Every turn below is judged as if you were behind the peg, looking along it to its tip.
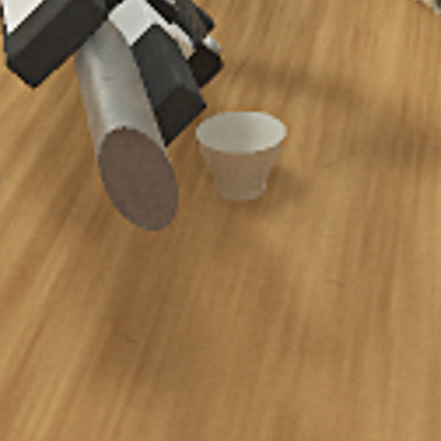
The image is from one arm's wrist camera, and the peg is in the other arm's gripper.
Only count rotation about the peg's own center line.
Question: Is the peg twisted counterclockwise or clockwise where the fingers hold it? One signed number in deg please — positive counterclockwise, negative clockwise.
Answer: 19
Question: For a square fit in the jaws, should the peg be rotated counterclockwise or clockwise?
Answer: clockwise
